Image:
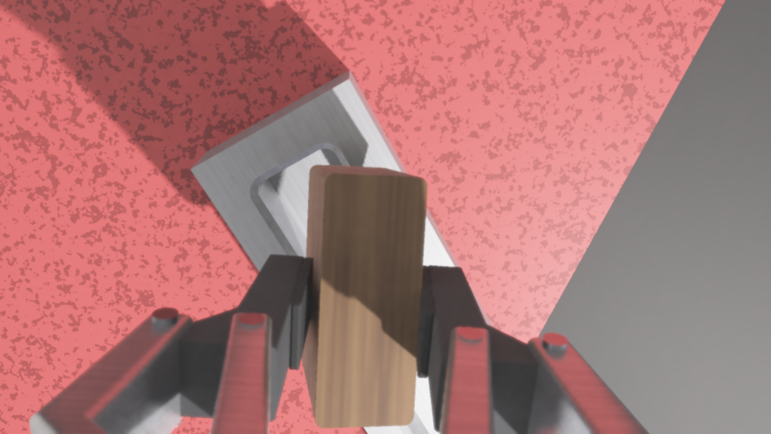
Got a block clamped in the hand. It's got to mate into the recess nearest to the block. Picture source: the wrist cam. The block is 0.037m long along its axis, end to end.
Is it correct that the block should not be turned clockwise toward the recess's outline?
Yes

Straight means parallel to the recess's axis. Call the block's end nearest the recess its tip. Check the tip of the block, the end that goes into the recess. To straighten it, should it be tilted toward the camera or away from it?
Toward the camera

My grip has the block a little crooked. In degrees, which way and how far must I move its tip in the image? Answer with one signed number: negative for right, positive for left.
-8°

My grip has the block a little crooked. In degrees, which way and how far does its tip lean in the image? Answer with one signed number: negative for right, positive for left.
8°

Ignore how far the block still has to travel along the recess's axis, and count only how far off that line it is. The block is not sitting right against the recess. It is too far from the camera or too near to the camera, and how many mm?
Too near to the camera, by 1 mm.

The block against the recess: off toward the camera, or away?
toward the camera

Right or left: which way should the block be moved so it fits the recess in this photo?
left
